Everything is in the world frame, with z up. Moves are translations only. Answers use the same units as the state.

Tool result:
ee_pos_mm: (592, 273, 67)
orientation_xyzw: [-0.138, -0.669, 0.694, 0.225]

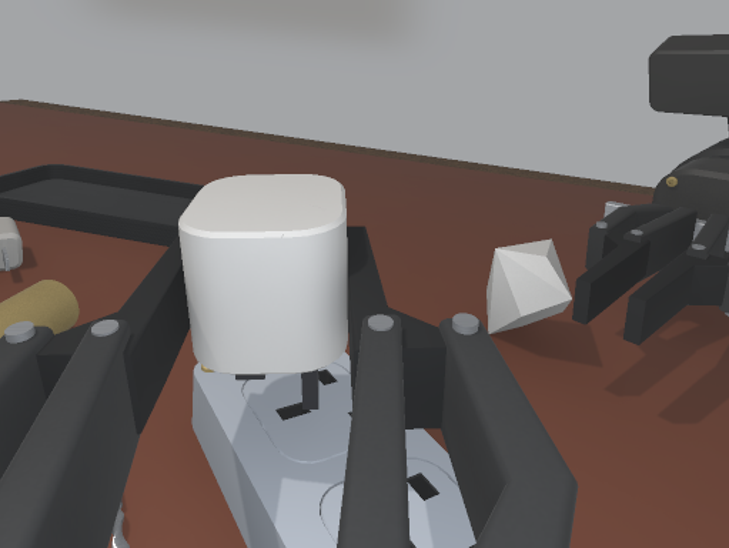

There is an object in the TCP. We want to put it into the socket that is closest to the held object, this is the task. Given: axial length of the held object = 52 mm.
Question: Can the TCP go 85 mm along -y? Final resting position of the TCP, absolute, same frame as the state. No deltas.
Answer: (592, 188, 67)
